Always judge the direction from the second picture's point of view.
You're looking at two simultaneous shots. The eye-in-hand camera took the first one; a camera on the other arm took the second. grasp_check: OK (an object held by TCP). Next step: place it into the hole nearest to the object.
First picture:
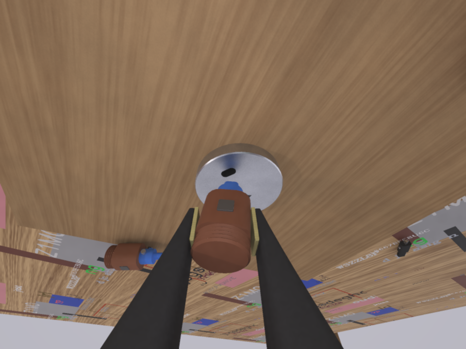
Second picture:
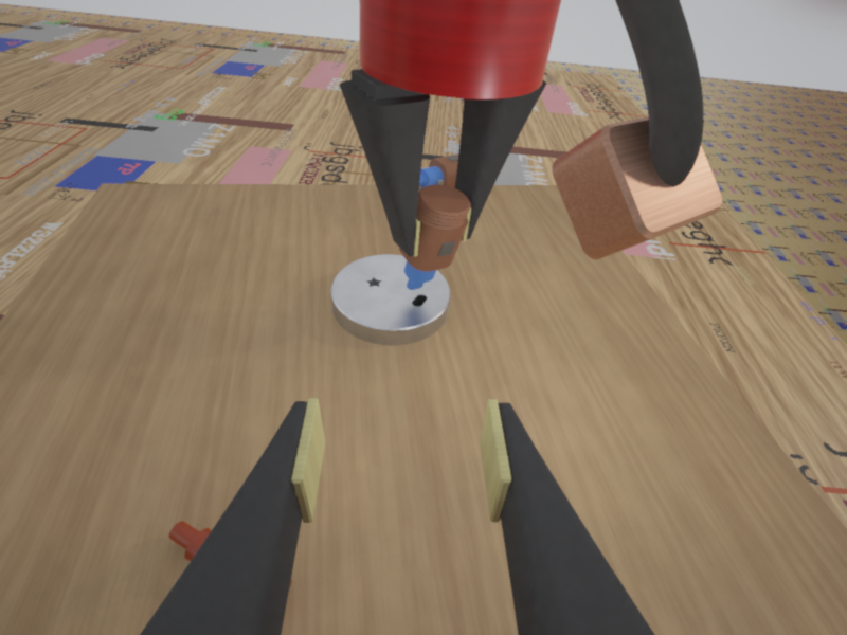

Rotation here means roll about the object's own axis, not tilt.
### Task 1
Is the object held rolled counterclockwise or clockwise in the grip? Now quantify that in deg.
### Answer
clockwise, 1°
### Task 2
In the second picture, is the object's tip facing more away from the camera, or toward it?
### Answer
away
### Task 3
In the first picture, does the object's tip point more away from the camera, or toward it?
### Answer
away
